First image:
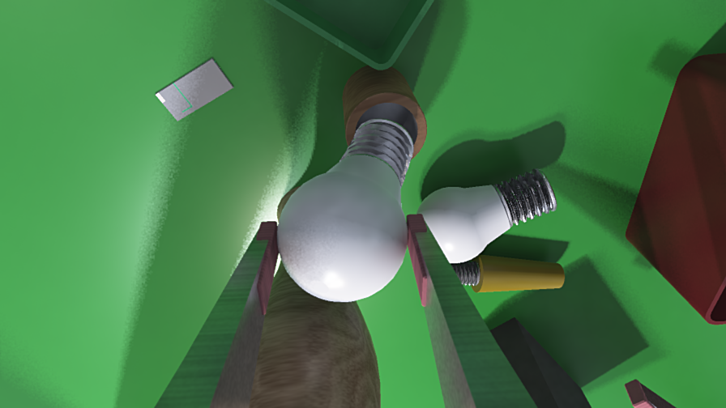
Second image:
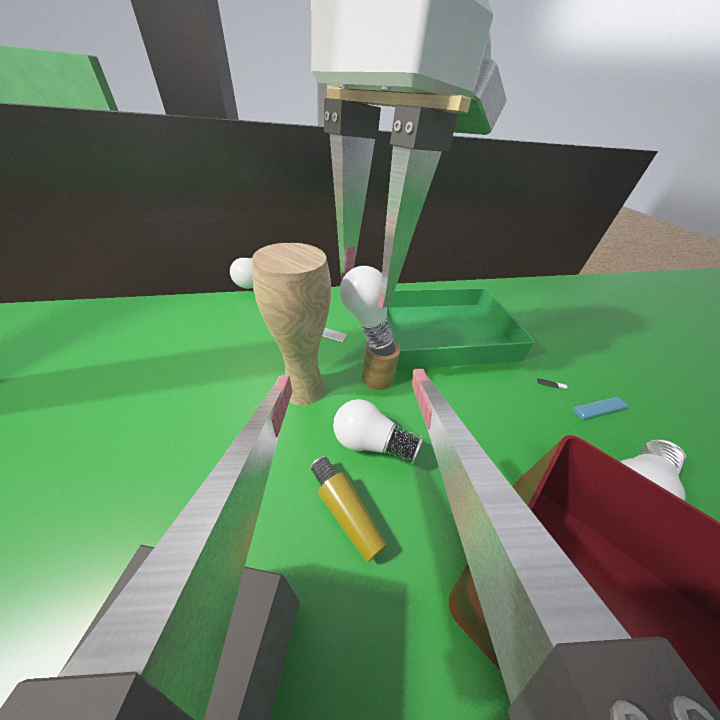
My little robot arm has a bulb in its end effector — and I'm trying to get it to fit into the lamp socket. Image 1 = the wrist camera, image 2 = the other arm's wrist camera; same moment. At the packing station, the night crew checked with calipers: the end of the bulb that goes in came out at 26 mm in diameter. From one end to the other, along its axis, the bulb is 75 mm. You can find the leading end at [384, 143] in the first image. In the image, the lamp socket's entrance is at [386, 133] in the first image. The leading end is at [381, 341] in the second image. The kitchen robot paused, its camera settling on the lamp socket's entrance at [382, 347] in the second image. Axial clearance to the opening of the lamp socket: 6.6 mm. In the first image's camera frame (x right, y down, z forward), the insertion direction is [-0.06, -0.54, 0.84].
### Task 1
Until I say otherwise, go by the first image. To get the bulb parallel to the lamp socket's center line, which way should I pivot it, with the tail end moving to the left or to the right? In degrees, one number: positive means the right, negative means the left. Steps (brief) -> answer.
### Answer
Leading end at [384, 143]
50 mm back along its center line: [346, 228]
If it were straight, that would be at [402, 209]
The difference has a component of 60.3 px to the left
At about 3.04 px/mm, that's 60.3 / 3.04 = 19.8 mm
Its tail end leans asin(19.8 / 50) = 23° that way, so its leading end points to the right
So: 23

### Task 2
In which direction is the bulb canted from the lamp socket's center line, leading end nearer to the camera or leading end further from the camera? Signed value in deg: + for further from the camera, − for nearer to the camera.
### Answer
-5

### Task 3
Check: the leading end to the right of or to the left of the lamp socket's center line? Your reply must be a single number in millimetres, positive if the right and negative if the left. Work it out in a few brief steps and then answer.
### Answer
Leading end at [384, 143], lamp socket at [386, 133]
Gap along the axis ≈ 6.6 mm
Pushed straight in, it lands at [383, 137]
Its miss has a component of 4.5 px to the left
Scale that way ≈ 2.35 px/mm
Offset = 4.5 / 2.35 = 1.9 mm
So: -1.9
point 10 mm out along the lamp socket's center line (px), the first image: [389, 143]
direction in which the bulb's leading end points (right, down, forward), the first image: [0.30, -0.67, 0.68]
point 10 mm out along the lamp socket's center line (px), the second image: [384, 339]
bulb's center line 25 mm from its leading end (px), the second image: [373, 320]
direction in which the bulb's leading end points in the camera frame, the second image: [0.31, 0.77, 0.56]
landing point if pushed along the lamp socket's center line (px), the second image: [380, 347]
